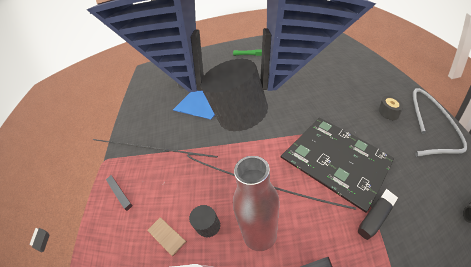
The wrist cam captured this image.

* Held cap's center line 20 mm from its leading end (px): [228, 77]
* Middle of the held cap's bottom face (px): [242, 112]
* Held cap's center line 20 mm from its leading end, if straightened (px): [237, 74]

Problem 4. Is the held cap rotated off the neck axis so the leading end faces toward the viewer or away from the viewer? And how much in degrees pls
Away, 1°

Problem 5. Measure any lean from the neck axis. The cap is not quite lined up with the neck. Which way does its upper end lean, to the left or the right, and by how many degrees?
To the left, 10°

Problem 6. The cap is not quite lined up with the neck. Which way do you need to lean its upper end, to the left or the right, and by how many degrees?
To the right, 10°
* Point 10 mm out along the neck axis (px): [249, 156]

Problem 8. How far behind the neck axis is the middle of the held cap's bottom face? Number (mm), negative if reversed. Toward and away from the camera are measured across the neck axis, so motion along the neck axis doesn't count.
+15

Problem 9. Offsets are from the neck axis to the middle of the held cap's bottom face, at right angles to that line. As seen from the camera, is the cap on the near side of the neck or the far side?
far
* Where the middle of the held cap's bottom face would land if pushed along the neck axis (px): [247, 147]
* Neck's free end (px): [251, 169]
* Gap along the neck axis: 25 mm
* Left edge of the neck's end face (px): [233, 171]
